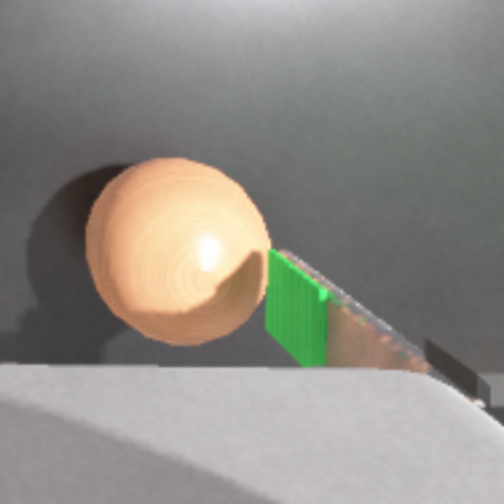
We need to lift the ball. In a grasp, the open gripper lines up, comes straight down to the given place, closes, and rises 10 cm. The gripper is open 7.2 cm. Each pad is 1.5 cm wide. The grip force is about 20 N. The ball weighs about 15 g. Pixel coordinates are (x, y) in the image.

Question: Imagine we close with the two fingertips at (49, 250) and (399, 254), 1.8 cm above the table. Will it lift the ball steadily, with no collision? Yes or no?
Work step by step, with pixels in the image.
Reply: Way in: clear.
The fingers overlap it by 1.8 cm from their tips.
Width at the pads: 3.5 cm
Once gripped, the pads press on it head-on.
Weight: about 15 g
Center of mass: (175, 248), 0.1 cm horizontally from the middle of where it's gripped
The pads can hold that.
Answer: Yes
